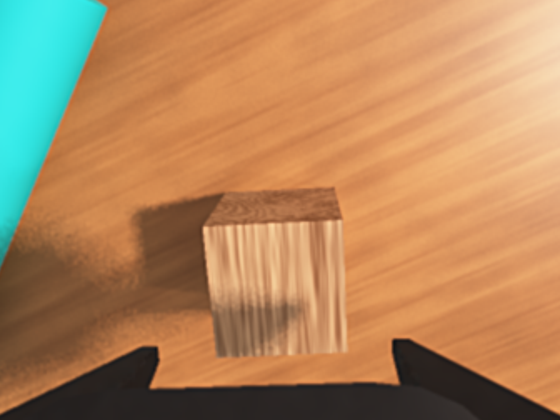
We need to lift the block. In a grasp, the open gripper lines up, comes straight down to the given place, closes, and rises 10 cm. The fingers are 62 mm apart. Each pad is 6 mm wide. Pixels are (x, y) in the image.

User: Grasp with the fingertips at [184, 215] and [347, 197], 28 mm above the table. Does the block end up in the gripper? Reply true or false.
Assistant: true
